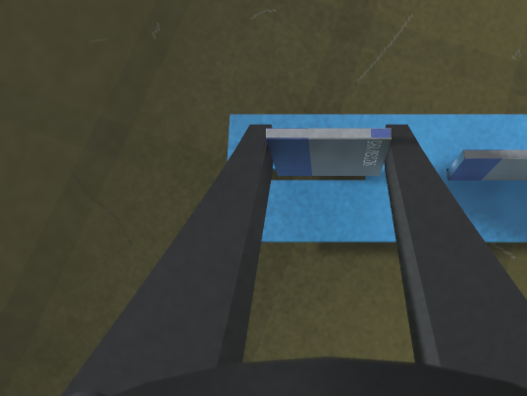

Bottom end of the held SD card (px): (328, 171)
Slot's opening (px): (314, 174)
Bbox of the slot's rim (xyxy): [262, 168, 365, 180]
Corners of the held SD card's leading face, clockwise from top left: (278, 167), (379, 167), (379, 175), (277, 175)
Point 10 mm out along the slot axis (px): (313, 164)
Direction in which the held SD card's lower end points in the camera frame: [0.00, 0.39, 0.92]
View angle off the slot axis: 13 deg
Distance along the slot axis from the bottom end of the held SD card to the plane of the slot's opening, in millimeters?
Can't tell exactly from nearly end-on: roughly 0 to 9 mm. A look from the side would settle it.
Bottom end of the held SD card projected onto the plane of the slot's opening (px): (328, 174)
